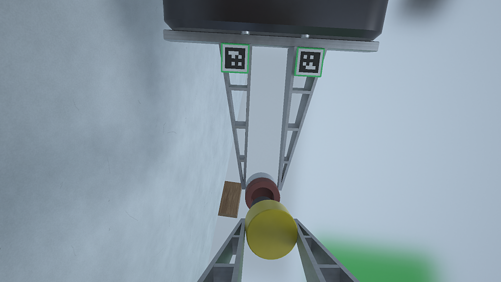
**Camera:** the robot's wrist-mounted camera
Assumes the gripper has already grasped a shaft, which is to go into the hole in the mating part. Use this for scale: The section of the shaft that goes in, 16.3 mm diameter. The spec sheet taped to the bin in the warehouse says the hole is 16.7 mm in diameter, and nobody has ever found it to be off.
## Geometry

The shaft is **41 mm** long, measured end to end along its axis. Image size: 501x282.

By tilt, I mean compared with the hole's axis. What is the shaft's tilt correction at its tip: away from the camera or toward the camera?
The tip needs 5° toward the camera.

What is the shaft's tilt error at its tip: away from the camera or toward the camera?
The tip is off by 5° away from the camera.

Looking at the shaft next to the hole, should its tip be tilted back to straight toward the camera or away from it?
Its tip should be tilted back toward the camera.

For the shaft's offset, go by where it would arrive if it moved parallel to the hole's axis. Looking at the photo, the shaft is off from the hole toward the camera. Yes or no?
No

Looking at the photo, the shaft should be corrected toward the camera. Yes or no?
Yes

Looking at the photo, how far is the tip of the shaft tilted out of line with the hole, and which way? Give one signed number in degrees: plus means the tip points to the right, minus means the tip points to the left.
-4°

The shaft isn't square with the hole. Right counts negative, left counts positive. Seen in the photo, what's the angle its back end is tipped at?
-4°

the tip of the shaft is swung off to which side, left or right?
left

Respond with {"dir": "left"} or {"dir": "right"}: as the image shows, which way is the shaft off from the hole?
{"dir": "left"}

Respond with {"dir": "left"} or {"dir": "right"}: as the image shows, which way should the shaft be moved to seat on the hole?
{"dir": "right"}

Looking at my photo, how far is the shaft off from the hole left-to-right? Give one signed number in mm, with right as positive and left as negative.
-1.3 mm
